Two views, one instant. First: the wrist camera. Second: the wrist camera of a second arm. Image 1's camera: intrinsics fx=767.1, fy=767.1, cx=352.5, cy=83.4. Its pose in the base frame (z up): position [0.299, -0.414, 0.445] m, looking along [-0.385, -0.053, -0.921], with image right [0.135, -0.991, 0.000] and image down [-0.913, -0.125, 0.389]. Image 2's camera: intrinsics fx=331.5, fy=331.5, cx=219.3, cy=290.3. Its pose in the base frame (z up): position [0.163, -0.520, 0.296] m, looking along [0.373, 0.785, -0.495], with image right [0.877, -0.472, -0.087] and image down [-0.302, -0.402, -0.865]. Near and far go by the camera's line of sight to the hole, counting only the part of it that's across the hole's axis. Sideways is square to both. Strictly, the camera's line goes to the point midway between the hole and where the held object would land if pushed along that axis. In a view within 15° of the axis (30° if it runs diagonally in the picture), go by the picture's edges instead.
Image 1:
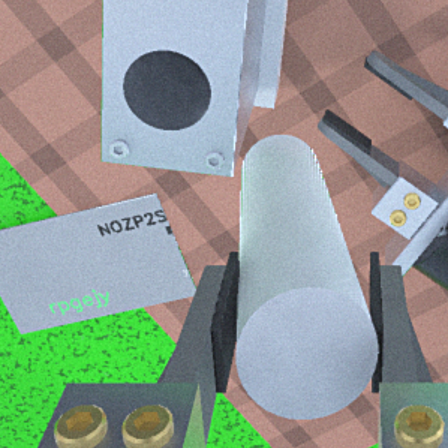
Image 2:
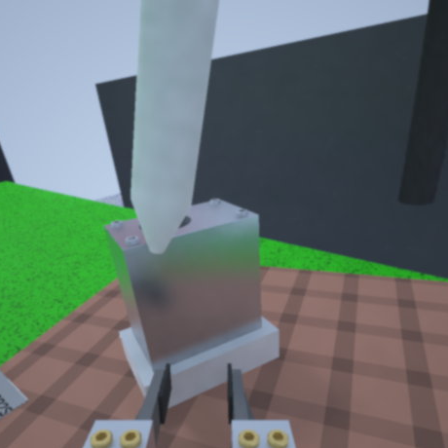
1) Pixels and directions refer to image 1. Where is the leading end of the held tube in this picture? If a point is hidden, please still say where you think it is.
(277, 154)
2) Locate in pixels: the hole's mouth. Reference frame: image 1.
(167, 91)
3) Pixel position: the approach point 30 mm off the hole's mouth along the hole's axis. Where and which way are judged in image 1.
(139, 140)
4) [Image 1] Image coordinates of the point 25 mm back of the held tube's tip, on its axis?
(281, 179)
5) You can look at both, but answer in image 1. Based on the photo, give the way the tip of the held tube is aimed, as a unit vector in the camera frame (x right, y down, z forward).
[-0.13, -0.17, 0.98]
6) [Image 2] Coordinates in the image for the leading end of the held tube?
(156, 251)
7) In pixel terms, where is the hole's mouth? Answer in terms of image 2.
(165, 222)
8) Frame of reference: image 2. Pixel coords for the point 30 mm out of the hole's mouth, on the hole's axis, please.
(153, 153)
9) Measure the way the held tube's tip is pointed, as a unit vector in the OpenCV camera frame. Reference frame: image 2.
[-0.18, 0.87, 0.47]
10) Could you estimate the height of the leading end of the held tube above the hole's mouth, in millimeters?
0.8
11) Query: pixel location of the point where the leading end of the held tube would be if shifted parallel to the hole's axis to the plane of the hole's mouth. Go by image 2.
(157, 253)
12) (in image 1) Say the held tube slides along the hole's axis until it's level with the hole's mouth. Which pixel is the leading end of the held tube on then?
(278, 153)
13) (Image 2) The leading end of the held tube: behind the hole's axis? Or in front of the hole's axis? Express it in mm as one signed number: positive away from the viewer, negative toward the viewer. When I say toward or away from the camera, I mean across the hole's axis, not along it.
-35.4
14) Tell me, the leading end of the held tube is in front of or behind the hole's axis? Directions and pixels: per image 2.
In front
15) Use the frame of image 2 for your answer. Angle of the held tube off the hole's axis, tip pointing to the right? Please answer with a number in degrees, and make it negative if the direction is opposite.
-15
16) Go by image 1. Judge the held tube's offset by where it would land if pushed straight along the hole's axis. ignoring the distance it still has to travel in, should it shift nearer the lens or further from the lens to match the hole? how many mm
nearer the lens, 7.2 mm
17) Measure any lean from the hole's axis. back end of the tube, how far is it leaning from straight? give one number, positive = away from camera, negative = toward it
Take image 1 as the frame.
-15°
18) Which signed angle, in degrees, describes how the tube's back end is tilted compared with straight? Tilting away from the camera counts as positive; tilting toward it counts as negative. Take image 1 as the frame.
-15°
